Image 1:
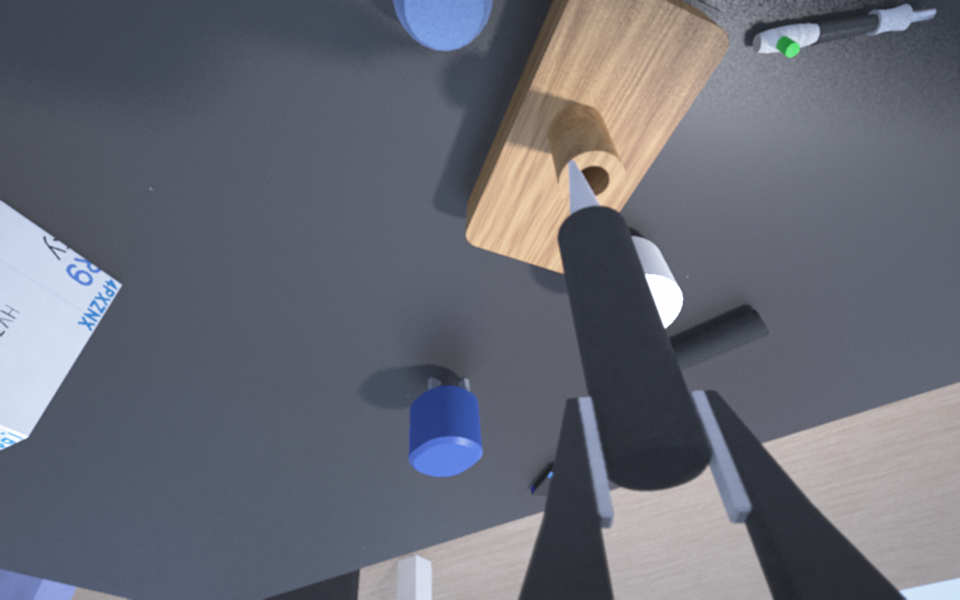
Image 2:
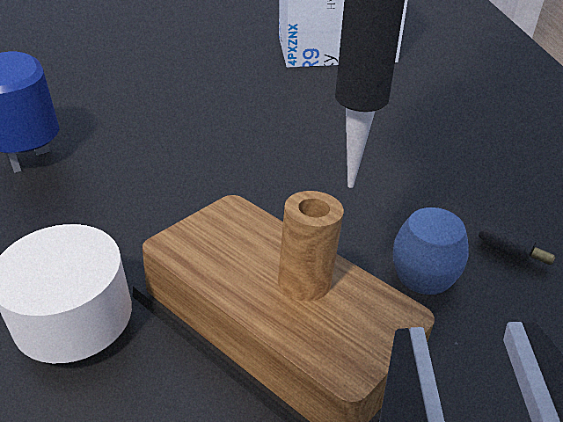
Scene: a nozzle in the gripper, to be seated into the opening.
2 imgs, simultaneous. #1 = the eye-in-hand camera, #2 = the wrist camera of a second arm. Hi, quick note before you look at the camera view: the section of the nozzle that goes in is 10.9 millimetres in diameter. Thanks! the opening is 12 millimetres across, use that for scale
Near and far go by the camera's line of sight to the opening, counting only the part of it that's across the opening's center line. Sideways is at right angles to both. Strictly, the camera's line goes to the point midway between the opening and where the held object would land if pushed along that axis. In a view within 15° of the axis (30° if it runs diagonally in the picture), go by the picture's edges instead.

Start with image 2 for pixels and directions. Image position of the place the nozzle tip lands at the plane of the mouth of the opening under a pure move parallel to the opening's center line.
(347, 202)

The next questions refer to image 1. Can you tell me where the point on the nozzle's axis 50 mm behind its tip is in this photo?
(601, 268)

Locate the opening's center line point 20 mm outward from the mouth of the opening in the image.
(601, 214)

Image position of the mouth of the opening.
(591, 181)

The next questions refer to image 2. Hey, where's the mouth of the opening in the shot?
(314, 207)

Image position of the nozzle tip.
(350, 186)

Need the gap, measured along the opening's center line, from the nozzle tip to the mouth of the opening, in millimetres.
8 mm

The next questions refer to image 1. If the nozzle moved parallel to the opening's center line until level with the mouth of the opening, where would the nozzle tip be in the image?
(568, 152)

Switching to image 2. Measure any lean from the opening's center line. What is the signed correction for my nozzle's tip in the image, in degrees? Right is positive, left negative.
-2°

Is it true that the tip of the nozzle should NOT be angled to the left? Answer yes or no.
no

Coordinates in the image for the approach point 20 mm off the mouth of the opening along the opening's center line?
(320, 163)

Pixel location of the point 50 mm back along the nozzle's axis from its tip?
(366, 59)

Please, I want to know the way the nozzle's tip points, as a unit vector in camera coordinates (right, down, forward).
[-0.03, 0.79, 0.61]

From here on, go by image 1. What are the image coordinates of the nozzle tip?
(571, 163)

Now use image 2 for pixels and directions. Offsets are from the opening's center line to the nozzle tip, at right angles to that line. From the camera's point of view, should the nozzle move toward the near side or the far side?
Toward the near side.

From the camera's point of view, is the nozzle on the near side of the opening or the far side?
The far side.

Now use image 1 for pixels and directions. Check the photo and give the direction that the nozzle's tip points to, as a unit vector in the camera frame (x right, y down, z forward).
[-0.02, -0.70, 0.71]

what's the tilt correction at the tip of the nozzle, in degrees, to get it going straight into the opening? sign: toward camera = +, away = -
-2°

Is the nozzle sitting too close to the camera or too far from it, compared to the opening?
Too close

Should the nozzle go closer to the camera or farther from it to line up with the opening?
Farther

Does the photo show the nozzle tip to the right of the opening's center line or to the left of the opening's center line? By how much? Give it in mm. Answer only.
Left, 4 mm

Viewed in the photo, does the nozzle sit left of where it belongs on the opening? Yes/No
Yes
